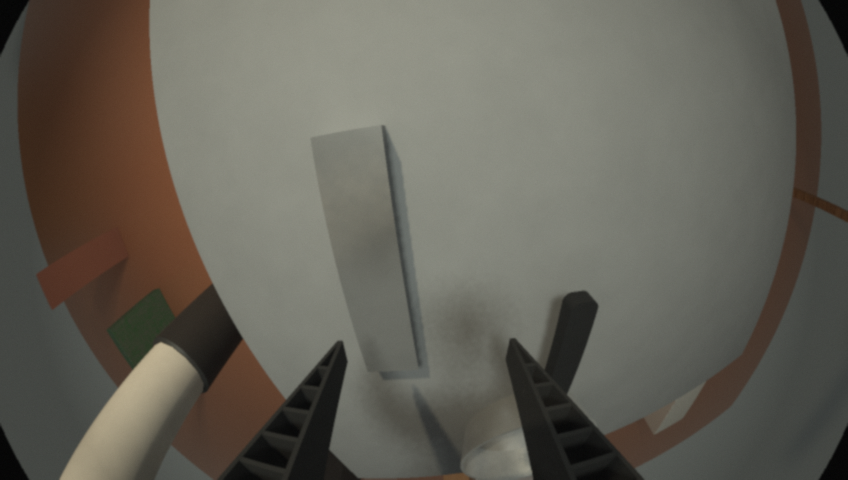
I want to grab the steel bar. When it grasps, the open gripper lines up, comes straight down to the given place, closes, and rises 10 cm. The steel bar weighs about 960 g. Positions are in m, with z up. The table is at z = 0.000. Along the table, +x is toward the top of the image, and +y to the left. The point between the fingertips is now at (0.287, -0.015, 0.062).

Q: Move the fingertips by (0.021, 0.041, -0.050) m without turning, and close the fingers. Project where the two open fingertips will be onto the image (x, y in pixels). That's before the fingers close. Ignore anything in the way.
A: (301, 274) and (430, 274)

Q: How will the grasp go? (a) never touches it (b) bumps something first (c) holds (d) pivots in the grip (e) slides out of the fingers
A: c

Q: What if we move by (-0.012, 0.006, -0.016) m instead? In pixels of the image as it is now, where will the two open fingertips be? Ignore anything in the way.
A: (344, 347) and (488, 346)

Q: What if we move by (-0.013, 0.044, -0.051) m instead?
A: (306, 312) and (426, 314)

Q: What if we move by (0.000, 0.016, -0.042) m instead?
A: (336, 307) and (468, 307)

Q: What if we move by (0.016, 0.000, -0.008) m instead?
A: (344, 321) and (508, 319)

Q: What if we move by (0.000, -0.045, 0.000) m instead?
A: (427, 354) and (577, 341)

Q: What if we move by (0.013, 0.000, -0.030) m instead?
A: (353, 301) and (499, 299)

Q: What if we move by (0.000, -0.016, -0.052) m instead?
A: (384, 300) and (511, 297)
